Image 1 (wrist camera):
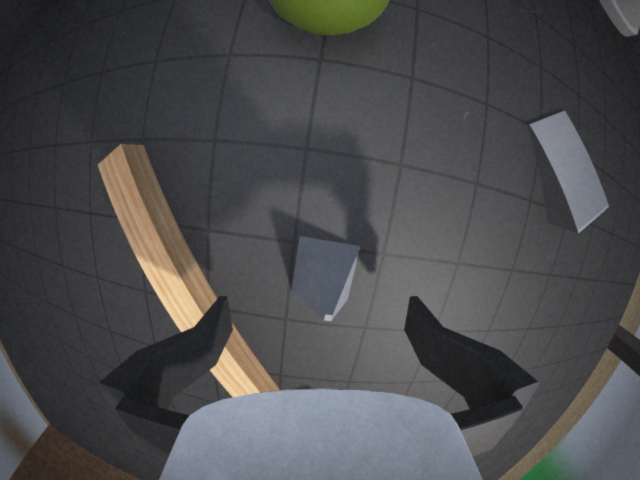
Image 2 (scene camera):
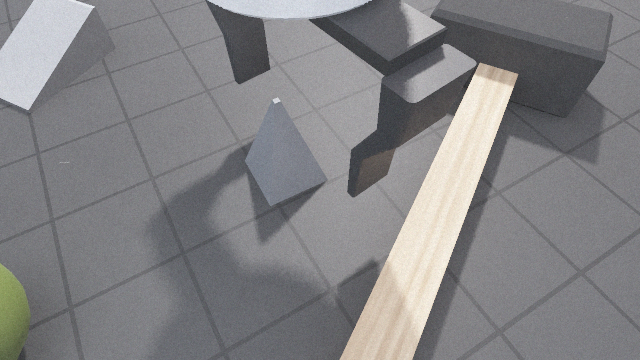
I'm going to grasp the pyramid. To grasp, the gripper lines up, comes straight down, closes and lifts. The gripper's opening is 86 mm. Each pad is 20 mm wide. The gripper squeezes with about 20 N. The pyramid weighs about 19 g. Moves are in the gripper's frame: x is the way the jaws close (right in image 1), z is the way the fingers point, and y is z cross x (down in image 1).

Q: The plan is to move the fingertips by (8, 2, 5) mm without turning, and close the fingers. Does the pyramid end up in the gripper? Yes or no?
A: Yes

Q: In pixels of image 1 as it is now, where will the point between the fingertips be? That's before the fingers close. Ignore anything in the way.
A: (335, 315)

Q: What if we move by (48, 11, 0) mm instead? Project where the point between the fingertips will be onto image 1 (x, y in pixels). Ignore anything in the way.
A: (412, 331)

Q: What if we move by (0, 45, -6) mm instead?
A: (318, 390)

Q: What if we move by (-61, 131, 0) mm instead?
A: (241, 446)
